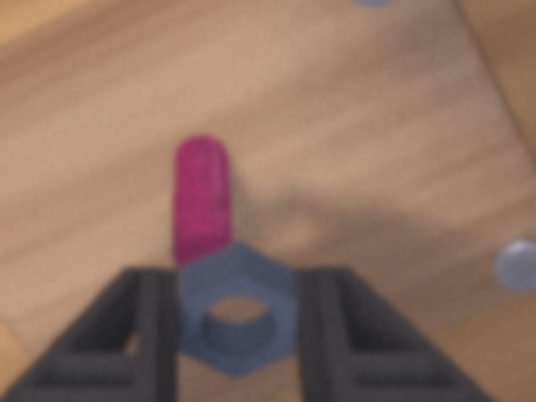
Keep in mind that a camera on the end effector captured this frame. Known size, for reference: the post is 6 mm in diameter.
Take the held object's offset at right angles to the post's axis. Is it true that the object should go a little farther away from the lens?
Yes
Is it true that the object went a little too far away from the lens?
No
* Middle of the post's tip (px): (201, 253)
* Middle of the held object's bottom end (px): (236, 291)
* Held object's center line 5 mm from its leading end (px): (237, 327)
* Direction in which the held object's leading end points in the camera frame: [0.00, -0.51, 0.86]
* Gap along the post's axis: 14 mm
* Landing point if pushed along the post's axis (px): (232, 202)
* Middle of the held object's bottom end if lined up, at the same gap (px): (202, 345)
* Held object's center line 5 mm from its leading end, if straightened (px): (237, 327)
